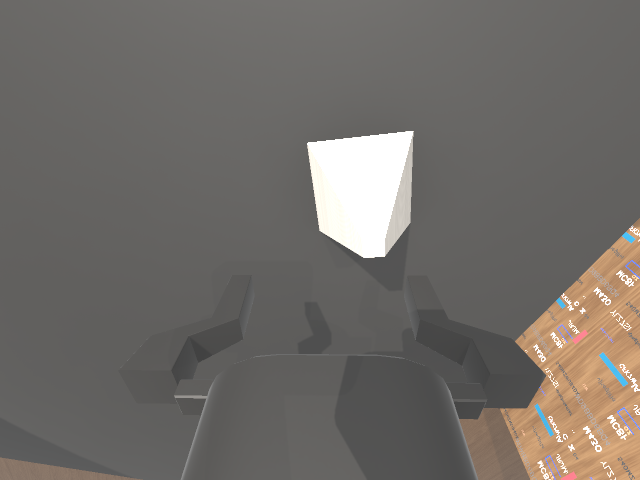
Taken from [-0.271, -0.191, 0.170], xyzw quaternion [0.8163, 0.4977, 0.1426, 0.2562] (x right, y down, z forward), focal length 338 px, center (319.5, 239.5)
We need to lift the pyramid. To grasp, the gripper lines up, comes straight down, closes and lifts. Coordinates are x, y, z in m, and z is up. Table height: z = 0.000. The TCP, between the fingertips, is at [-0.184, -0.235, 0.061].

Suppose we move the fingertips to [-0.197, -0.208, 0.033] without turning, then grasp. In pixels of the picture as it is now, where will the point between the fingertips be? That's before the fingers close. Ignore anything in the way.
[368, 205]

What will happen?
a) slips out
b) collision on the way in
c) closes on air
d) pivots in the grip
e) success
e

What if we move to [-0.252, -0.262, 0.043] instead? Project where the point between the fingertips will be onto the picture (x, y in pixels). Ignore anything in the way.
[190, 162]

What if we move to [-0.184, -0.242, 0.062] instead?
[314, 293]
